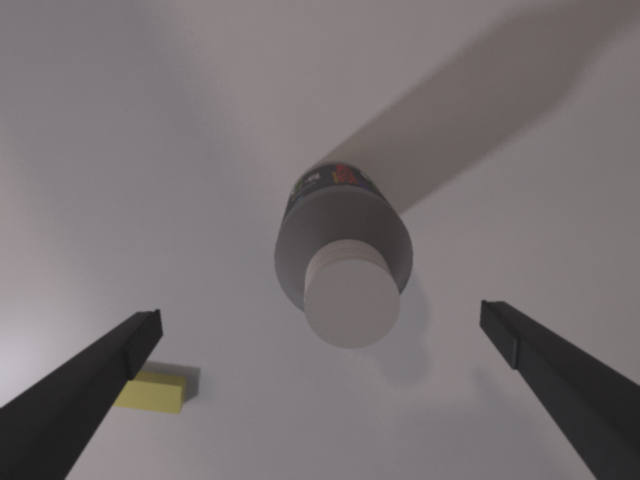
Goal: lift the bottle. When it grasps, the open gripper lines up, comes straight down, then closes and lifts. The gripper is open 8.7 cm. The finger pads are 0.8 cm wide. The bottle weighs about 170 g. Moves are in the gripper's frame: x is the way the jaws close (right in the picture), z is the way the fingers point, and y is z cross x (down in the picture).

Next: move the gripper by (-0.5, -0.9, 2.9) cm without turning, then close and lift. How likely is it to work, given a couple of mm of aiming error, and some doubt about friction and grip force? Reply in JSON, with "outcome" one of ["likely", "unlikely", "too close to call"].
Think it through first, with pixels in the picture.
Open fingertips: (170, 257) and (436, 249)
Their height above the table: 12.0 cm
Way in: clear.
The fingers overlap it by 2.1 cm from their tips.
They only catch its edge, so the first finger pushes it aside.
Answer: {"outcome": "unlikely"}

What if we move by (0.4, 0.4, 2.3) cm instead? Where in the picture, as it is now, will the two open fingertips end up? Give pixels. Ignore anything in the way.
(198, 303) and (468, 295)

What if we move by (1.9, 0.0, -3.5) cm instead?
(201, 395) and (631, 383)

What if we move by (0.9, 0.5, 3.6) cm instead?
(221, 291) and (470, 284)

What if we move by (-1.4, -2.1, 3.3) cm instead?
(144, 220) and (409, 212)

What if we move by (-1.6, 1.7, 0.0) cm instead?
(112, 379) and (419, 370)

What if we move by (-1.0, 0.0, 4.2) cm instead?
(170, 272) and (413, 265)

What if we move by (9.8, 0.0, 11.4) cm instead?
(426, 217) and (598, 212)
